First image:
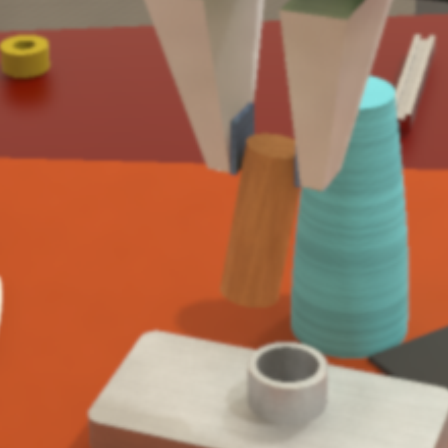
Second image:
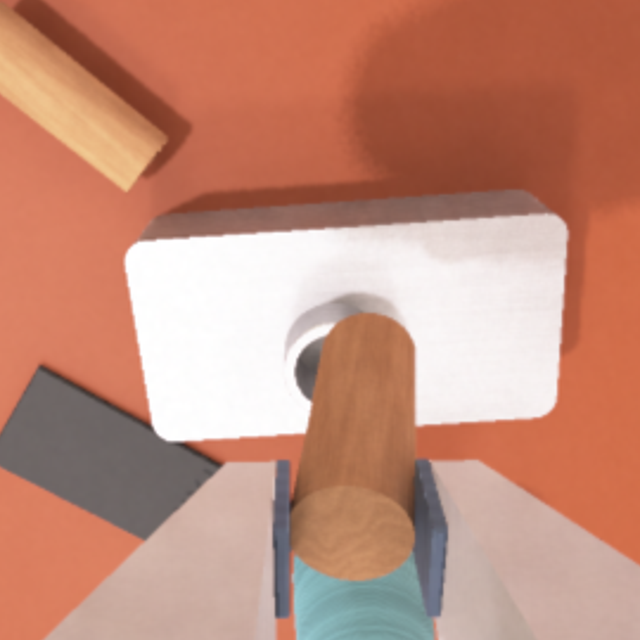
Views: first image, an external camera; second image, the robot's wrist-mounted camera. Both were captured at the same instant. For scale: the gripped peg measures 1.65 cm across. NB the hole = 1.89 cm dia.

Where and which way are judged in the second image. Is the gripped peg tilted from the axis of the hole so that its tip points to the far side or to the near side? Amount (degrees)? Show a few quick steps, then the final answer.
Tip at [368, 354]
30 mm back along its center line: [357, 461]
If it were straight, that would be at [385, 437]
The difference has a component of 21.8 px to the far side
At about 6.06 px/mm, that's 21.8 / 6.06 = 3.6 mm
Its rear end leans asin(3.6 / 30) = 7° that way, so its tip points to the near side
Final answer: 7° to the near side

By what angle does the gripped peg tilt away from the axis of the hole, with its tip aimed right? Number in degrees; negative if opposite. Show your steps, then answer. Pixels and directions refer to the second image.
Tip at [368, 354]
30 mm back along its center line: [357, 461]
If it were straight, that would be at [385, 437]
The difference has a component of 30.2 px left
At about 6.99 px/mm, that's 30.2 / 6.99 = 4.3 mm
Its rear end leans asin(4.3 / 30) = 8° that way, so its tip points right
Final answer: 8

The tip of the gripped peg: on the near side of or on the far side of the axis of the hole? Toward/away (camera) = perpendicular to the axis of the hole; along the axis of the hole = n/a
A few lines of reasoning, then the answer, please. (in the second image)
The second image: tip at [368, 354], hole at [335, 372]
The first image: tip at [249, 293], hole at [287, 364]
Let g be the gap along the axis, d the offset away from the second image's camera, and s the offset to the right in the second image
s ≈ 7.0 mm
In the second image it looks -2.6 mm out along the axis: 0.41 g + 0.91 d - 0.04 s = -2.6
In the first image it looks 19.5 mm out along the axis: 0.82 g + 0.55 d + 0.12 s = 19.5
Solving: g = 35.1 mm, d = -18.3 mm
Final answer: near side

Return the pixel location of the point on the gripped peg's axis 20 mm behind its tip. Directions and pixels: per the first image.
[261, 229]

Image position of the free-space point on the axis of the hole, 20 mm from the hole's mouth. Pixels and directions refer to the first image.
[288, 307]

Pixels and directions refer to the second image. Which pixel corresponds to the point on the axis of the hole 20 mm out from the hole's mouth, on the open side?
[339, 413]

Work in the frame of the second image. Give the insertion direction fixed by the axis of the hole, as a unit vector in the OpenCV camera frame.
[-0.01, -0.42, 0.91]

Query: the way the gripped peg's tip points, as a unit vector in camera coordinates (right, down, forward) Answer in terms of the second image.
[0.12, -0.54, 0.83]

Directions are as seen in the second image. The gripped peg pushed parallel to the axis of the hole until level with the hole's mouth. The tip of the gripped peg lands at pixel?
[356, 290]

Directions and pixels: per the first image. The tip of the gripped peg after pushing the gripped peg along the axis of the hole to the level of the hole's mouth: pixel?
[249, 396]

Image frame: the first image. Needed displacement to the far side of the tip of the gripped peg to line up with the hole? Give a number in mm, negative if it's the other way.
16.4

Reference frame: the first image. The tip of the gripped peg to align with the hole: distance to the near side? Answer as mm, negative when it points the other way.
-16.4
